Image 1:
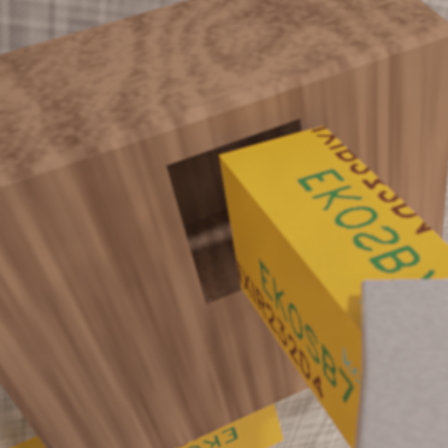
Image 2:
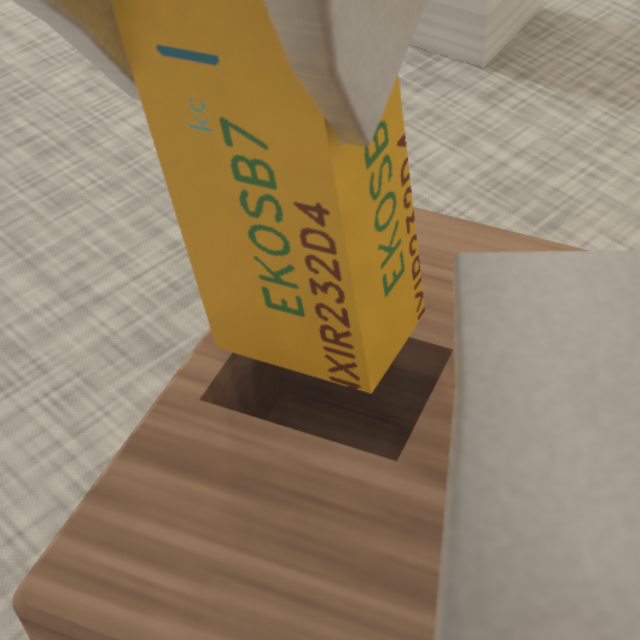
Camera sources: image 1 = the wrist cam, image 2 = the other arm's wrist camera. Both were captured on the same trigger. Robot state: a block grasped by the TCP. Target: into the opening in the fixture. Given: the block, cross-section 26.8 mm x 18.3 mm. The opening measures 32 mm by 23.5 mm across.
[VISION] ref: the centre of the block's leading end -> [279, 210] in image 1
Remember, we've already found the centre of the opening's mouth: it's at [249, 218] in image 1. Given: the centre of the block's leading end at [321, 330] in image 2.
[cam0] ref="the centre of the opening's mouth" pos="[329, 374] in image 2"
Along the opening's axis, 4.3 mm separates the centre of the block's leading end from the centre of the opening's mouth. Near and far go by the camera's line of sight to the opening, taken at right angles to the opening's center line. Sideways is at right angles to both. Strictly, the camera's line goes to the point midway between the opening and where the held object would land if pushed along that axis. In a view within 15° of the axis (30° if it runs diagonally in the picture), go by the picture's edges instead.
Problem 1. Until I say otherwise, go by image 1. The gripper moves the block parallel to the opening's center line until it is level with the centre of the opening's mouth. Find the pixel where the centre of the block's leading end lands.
[269, 197]

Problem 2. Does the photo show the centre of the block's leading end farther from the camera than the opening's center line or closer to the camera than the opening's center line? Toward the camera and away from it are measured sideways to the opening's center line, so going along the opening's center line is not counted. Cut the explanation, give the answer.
Closer

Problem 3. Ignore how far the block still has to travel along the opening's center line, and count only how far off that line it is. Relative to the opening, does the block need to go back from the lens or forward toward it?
Back from the lens, 1.3 mm.

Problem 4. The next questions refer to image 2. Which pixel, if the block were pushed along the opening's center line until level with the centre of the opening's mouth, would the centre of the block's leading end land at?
[323, 349]

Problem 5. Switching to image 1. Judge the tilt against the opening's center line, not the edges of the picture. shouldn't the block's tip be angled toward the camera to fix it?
yes

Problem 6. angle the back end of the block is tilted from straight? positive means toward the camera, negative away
+5°

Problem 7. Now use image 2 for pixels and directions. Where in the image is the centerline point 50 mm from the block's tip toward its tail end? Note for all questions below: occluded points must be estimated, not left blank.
[260, 36]

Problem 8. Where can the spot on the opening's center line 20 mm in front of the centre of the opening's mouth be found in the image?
[320, 278]

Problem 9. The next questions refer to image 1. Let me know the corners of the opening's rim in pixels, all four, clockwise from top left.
[165, 165], [300, 118], [315, 260], [206, 304]

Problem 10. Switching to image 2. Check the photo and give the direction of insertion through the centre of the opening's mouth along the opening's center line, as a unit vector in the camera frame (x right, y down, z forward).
[-0.01, 0.70, 0.72]

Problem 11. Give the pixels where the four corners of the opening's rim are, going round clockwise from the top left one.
[270, 298], [453, 349], [396, 461], [199, 399]

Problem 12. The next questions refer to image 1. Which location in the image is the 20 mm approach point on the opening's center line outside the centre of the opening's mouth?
[299, 289]

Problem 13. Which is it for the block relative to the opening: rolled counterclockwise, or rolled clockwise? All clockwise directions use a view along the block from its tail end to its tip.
Clockwise

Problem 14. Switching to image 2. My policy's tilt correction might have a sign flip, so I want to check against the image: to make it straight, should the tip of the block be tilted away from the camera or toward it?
The tip should be tilted away from the camera.

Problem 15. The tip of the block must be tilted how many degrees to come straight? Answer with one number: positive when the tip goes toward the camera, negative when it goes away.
-2°
